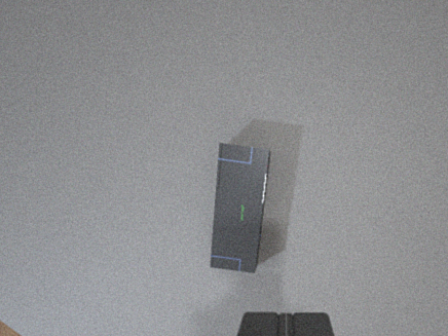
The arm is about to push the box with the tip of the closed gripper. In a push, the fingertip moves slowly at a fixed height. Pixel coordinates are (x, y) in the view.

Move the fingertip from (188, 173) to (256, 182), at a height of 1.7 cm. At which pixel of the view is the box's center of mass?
(240, 210)

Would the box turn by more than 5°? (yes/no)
yes
